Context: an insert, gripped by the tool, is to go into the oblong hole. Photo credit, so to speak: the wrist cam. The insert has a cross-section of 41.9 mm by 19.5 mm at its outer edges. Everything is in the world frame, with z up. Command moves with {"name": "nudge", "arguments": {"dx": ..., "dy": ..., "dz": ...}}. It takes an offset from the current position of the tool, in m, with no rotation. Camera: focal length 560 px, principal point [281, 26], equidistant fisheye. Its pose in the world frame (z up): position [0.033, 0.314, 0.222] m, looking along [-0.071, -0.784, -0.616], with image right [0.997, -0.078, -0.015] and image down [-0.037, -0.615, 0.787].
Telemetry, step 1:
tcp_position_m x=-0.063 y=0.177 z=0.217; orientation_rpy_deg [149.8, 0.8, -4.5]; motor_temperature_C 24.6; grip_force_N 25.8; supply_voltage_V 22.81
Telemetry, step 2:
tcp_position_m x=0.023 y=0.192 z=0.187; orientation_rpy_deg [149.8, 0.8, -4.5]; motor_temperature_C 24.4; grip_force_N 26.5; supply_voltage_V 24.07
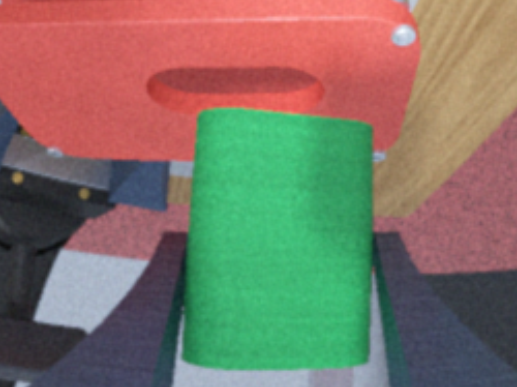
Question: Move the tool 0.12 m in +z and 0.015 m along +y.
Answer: {"name": "nudge", "arguments": {"dx": 0.000, "dy": 0.015, "dz": 0.120}}

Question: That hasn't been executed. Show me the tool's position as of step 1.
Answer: x=-0.063 y=0.177 z=0.217

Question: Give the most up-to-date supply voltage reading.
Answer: 24.07 V

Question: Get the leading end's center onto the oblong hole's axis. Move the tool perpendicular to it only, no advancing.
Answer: {"name": "nudge", "arguments": {"dx": -0.014, "dy": -0.005, "dz": 0.000}}
